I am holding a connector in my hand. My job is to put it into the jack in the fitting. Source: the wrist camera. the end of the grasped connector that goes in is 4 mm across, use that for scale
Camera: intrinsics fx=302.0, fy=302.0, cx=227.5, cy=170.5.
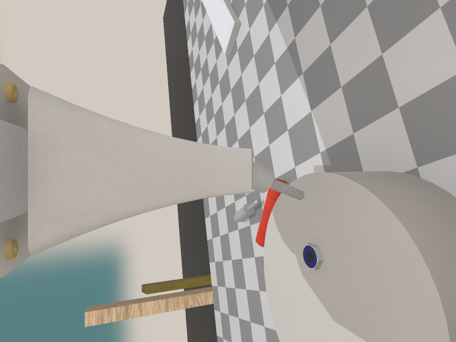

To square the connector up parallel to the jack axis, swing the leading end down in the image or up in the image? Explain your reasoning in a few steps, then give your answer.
Leading end at [302, 196]
20 mm back along its center line: [261, 179]
If it were straight, that would be at [258, 198]
The difference has a component of 18.0 px up in the image
At about 2.6 px/mm, that's 18.0 / 2.6 = 6.9 mm
Its rear end leans asin(6.9 / 20) = 20° that way, so its leading end points down in the image
=> Up
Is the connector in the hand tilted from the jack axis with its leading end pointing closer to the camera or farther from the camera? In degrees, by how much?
6° farther
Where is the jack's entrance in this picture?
[309, 256]
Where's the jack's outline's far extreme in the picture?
[306, 256]
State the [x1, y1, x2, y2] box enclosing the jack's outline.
[306, 251, 313, 262]
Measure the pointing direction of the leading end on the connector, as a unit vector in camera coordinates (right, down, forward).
[0.86, 0.35, 0.37]
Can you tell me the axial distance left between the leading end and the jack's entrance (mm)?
1.6
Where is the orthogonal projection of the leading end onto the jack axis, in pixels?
[306, 257]
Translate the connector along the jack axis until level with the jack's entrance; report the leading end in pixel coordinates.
[305, 195]
